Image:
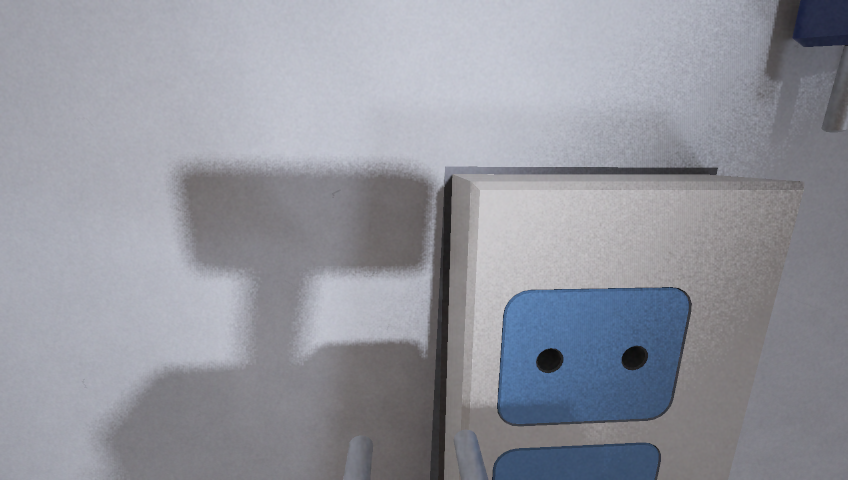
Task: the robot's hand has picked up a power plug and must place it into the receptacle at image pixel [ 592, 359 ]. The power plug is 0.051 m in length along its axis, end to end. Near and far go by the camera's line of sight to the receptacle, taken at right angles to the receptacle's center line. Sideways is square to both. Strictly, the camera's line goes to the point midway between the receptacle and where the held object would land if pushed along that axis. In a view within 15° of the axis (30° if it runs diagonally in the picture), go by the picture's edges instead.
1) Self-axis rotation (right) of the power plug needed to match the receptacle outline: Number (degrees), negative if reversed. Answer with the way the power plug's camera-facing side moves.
1.5
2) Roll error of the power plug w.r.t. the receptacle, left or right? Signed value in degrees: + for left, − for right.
1.5
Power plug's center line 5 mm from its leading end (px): (414, 462)
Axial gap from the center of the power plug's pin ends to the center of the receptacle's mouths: 11.9 mm
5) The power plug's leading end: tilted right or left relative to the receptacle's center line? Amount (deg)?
Right, 0.5°
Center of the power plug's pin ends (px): (413, 440)
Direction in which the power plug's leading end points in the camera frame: [-0.05, -0.24, 0.97]
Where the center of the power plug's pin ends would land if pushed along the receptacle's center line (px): (410, 398)
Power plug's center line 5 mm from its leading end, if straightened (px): (414, 462)
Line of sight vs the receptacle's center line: 41.6°
